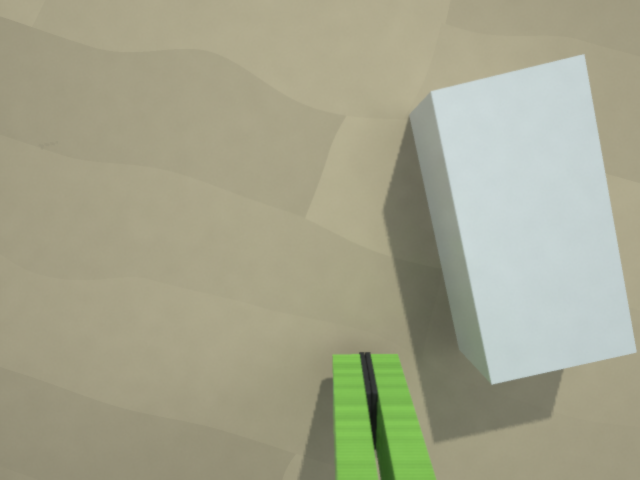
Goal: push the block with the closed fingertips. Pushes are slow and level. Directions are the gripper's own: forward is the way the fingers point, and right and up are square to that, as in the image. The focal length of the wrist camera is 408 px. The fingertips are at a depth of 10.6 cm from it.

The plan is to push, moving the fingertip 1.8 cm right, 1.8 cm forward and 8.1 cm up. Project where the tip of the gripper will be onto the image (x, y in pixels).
(438, 46)

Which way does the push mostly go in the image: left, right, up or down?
up

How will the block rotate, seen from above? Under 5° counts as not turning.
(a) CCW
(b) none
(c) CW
c

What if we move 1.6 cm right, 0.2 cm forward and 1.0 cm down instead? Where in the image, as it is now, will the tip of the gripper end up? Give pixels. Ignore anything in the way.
(421, 403)

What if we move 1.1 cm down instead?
(363, 411)
